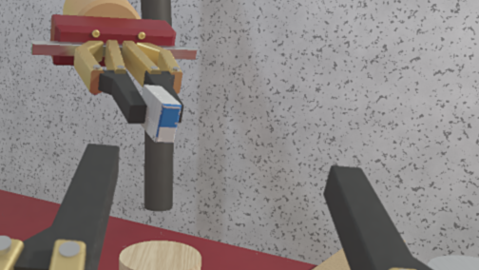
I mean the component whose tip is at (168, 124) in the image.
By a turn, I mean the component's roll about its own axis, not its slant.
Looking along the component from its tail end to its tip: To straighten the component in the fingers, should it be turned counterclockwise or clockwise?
Clockwise
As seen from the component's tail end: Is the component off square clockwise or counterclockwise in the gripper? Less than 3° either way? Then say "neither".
Counterclockwise
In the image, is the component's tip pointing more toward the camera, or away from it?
Toward
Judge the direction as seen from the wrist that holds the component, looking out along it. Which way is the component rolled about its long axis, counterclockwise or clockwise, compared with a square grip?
Counterclockwise
